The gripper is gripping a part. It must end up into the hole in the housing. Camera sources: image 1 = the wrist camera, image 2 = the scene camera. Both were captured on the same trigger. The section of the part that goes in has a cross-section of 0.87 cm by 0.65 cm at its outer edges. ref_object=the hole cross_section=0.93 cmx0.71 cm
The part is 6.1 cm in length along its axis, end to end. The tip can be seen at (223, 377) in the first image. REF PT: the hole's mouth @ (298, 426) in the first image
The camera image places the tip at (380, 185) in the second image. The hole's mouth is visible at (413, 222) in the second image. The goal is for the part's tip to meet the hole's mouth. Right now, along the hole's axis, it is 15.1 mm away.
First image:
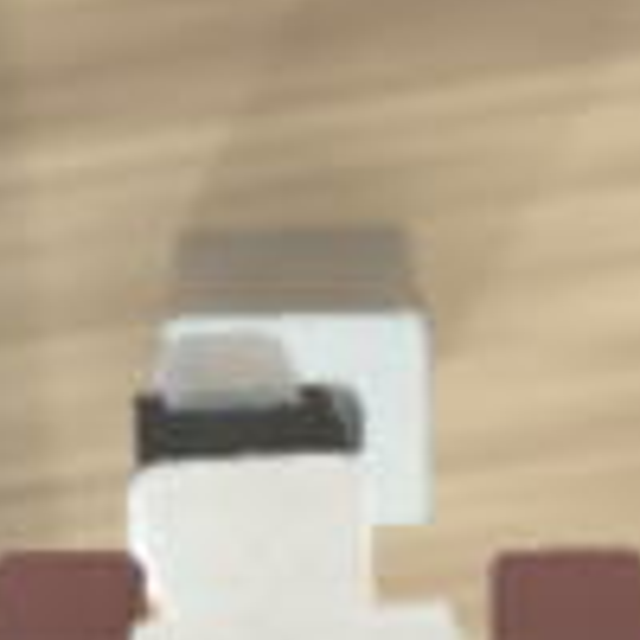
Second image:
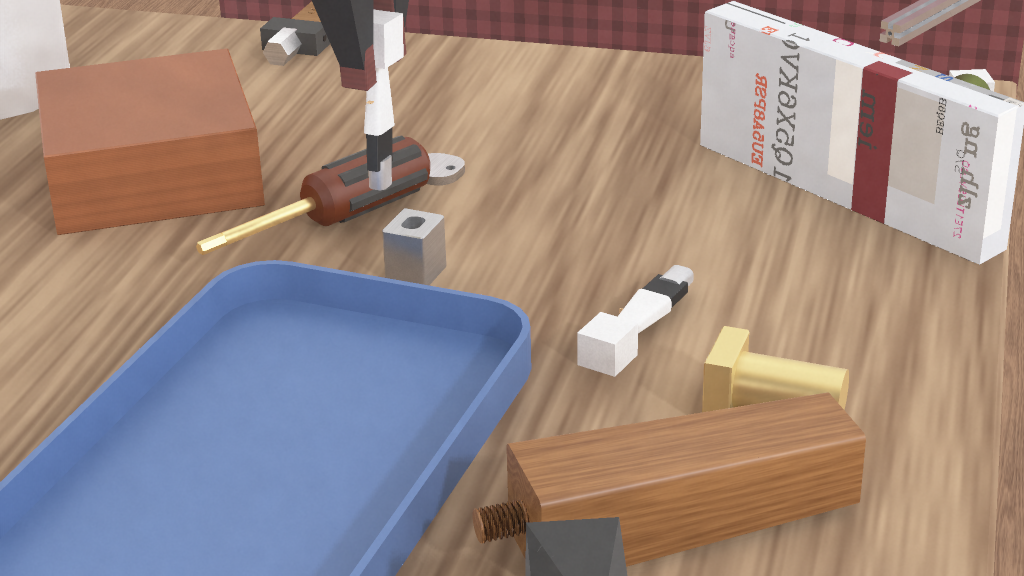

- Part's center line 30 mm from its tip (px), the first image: (264, 586)
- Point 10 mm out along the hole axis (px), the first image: (299, 483)
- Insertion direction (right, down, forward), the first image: [-0.04, -0.34, 0.94]
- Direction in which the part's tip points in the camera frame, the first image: [-0.13, -0.33, 0.93]
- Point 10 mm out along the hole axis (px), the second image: (411, 197)
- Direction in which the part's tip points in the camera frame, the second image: [-0.01, 0.90, 0.43]
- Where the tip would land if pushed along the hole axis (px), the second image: (383, 223)
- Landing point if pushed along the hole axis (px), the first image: (227, 298)

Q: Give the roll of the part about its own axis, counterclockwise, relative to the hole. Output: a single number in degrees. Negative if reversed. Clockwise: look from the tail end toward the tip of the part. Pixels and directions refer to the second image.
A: 0

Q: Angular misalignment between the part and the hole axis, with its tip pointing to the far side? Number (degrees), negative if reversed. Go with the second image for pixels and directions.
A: -4

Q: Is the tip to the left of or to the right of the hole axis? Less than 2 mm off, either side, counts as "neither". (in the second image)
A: Left

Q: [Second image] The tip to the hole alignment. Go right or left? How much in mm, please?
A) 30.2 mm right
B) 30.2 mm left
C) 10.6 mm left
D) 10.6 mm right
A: D
